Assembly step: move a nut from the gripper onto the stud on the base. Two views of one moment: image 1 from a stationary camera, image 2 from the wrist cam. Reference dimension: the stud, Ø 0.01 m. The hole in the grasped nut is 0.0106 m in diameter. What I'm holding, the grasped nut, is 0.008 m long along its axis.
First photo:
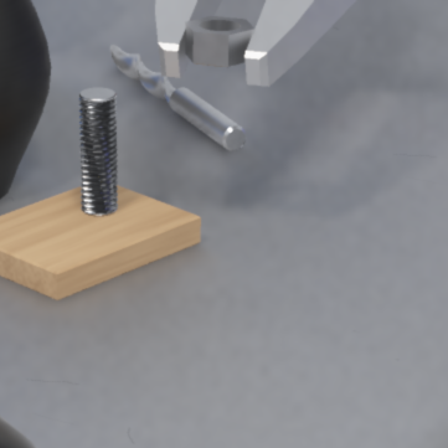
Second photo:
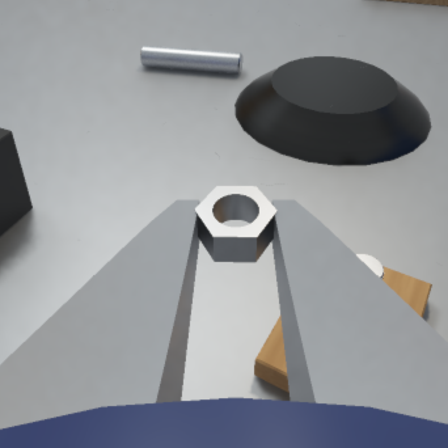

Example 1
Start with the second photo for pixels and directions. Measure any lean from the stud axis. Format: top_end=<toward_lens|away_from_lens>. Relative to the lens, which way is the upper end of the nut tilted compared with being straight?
top_end=toward_lens
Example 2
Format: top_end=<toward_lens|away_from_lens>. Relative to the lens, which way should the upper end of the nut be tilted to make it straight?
top_end=away_from_lens
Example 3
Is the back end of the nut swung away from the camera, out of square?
No
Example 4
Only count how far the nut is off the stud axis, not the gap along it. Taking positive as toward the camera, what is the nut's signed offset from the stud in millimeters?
+7.5 mm
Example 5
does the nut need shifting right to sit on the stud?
yes
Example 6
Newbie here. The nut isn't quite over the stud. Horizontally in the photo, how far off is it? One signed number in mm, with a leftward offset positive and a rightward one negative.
+31.3 mm
